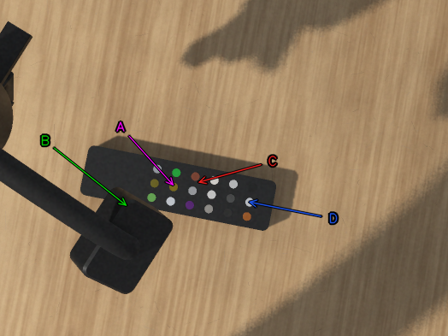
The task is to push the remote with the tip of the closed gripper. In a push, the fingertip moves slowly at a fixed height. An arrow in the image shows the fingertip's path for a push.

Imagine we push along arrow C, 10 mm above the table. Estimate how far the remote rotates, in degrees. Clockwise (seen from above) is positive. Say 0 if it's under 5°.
16
